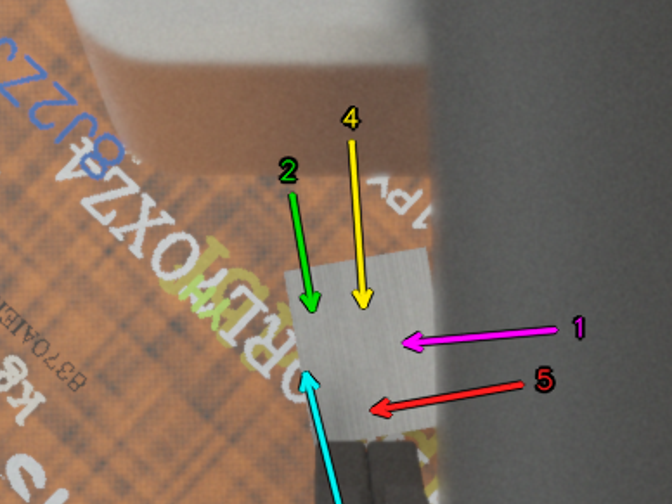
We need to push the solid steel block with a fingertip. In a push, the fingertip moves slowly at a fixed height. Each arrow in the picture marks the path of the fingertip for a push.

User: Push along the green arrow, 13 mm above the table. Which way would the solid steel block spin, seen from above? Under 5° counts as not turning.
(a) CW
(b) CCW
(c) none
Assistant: b
